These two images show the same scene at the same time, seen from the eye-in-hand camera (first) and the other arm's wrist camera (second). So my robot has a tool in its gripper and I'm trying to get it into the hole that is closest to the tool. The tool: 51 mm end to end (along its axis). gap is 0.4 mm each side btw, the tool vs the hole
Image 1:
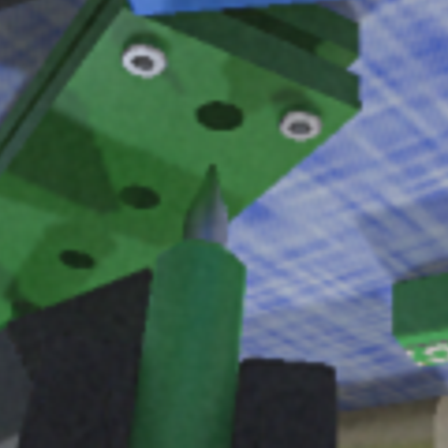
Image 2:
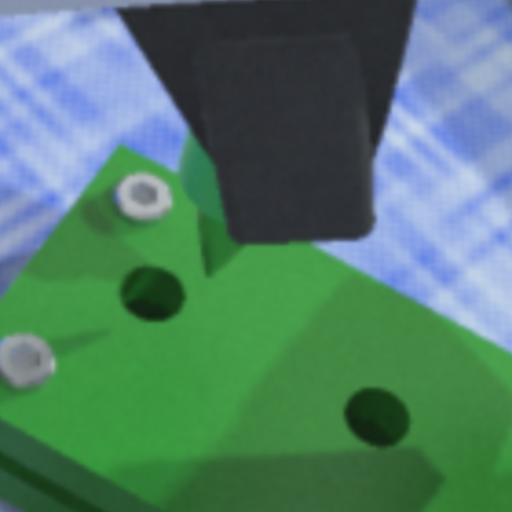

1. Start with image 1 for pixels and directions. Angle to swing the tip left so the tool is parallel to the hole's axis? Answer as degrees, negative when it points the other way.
0
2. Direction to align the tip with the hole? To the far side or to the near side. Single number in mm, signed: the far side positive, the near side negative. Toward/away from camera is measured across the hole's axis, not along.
-4.6
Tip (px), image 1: (213, 165)
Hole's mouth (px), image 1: (219, 116)
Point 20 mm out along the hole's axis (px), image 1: (205, 253)
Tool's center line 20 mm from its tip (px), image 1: (196, 306)
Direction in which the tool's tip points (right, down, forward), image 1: [0.10, -0.76, 0.64]
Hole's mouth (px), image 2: (152, 293)
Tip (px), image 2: (208, 274)
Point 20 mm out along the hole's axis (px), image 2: (187, 159)
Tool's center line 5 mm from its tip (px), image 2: (220, 242)
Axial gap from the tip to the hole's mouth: 4.5 mm
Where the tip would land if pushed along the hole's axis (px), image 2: (200, 301)
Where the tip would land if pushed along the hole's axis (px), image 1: (216, 137)
